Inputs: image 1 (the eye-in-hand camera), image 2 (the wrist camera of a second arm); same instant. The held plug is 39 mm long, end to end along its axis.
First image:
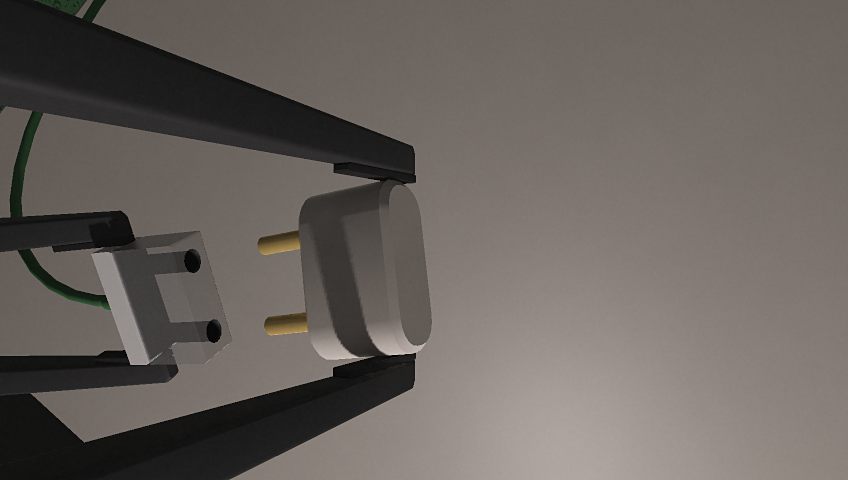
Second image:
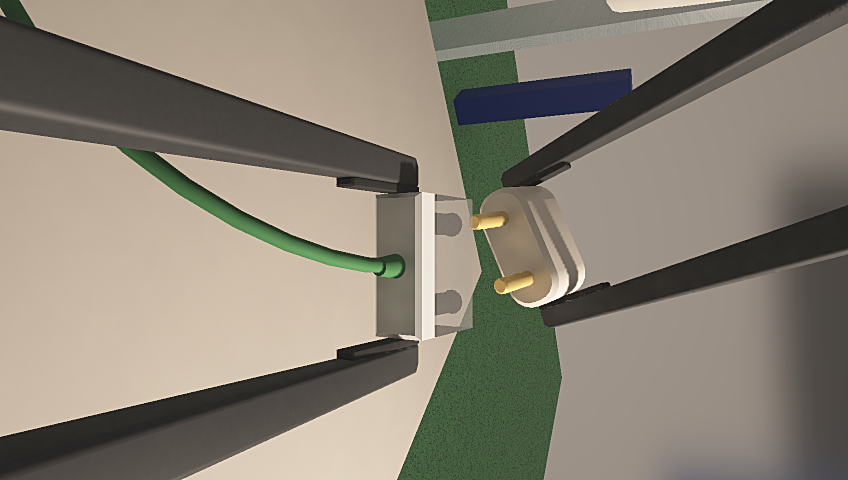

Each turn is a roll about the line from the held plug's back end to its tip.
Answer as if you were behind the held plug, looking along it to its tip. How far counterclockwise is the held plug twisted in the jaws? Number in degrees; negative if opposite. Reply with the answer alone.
-2.4

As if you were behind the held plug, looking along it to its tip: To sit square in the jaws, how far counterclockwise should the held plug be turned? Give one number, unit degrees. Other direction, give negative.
2.4

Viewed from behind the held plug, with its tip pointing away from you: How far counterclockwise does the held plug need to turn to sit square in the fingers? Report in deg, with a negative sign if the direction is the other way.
2.4
